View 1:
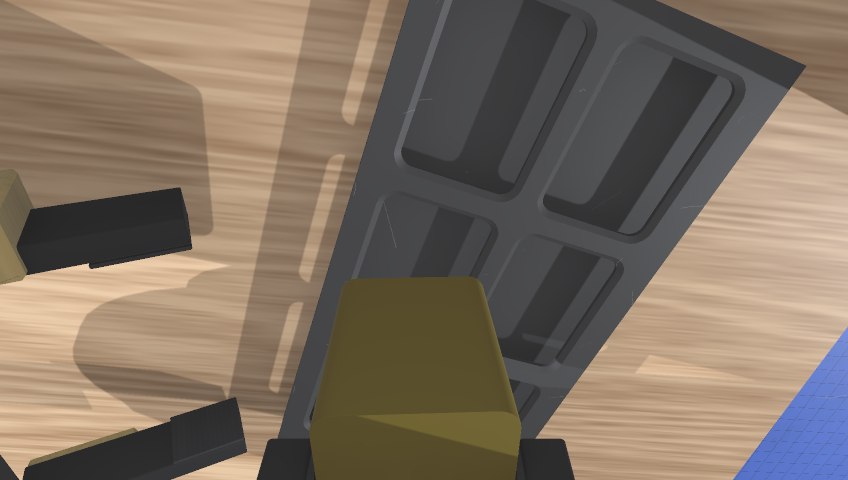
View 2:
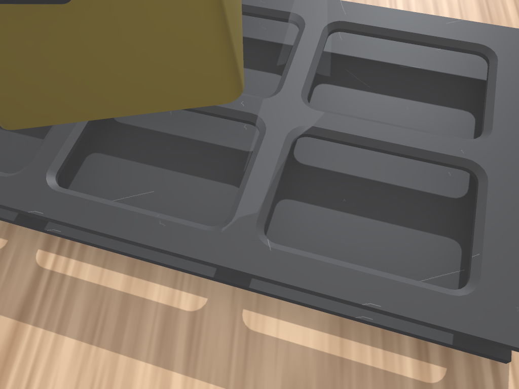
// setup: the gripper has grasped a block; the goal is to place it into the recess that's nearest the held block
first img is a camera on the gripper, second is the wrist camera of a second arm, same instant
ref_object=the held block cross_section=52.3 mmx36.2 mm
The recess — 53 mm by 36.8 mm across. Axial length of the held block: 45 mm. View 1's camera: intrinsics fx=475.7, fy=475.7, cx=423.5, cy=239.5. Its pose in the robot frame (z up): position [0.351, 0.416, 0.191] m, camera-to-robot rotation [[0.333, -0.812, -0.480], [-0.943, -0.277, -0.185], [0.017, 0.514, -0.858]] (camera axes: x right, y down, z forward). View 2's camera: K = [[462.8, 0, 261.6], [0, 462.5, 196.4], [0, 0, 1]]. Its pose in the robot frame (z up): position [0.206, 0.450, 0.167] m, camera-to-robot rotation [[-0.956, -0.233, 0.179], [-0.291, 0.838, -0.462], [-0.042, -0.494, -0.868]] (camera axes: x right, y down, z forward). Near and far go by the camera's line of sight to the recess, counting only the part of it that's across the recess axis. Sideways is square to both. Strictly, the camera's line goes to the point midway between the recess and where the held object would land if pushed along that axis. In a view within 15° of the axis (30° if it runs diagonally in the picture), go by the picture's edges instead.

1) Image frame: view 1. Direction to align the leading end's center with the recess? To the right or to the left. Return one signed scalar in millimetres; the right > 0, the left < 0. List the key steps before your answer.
Leading end at (413, 359), recess at (415, 275)
Gap along the axis ≈ 37.4 mm
Pushed straight in, it lands at (413, 279)
Its miss has a component of 1.9 px to the left
Scale that way ≈ 2.93 px/mm
Offset = 1.9 / 2.93 = 0.6 mm
=> 0.6

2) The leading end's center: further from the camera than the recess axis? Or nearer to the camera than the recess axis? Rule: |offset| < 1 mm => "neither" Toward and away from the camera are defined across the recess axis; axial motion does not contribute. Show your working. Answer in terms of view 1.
View 1: leading end at (413, 359), recess at (415, 275)
View 2: leading end at (126, 54), recess at (158, 150)
Let g be the gap along the axis, d the offset away from view 1's camera, and s the offset to the right in view 1
s ≈ -0.7 mm
In view 1 it looks 23.0 mm out along the axis: 0.58 g + 0.82 d = 23.0
In view 2 it looks 22.1 mm out along the axis: 0.62 g - 0.3 d + 0.73 s = 22.1
Solving: g = 37.3 mm, d = 1.7 mm
=> further

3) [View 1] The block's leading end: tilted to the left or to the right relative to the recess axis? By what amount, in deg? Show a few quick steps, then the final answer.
Leading end at (413, 359)
30 mm back along its center line: (415, 450)
If it were straight, that would be at (413, 458)
The difference has a component of 2.4 px to the right
At about 4.55 px/mm, that's 2.4 / 4.55 = 0.5 mm
Its rear end leans asin(0.5 / 30) = 1° that way, so its leading end points to the left
=> 1° left

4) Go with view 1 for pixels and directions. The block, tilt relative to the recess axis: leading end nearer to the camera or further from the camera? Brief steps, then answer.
Leading end at (413, 359)
30 mm back along its center line: (415, 450)
If it were straight, that would be at (413, 458)
The difference has a component of 7.4 px nearer to the camera
At about 2.85 px/mm, that's 7.4 / 2.85 = 2.6 mm
Its rear end leans asin(2.6 / 30) = 5° that way, so its leading end points further from the camera
=> further

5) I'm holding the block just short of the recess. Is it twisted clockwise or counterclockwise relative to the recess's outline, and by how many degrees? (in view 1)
Counterclockwise, 19 degrees.

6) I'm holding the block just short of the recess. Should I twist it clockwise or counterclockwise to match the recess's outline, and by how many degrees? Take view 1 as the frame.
Clockwise, 19 degrees.
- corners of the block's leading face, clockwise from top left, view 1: (339, 278), (483, 275), (474, 426), (353, 430)
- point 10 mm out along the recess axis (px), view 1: (415, 293)
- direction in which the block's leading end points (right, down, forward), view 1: [-0.04, -0.44, 0.90]
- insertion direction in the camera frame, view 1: [-0.02, -0.51, 0.86]
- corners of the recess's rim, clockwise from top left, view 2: (105, 87), (263, 121), (222, 227), (47, 181)
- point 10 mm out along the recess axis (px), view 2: (149, 129)
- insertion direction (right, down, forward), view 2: [0.04, 0.49, 0.87]
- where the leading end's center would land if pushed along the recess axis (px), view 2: (164, 152)

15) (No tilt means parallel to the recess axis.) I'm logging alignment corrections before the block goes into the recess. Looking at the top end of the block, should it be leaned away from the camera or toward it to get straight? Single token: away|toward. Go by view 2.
toward

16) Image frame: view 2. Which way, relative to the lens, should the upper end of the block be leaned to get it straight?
Toward the lens
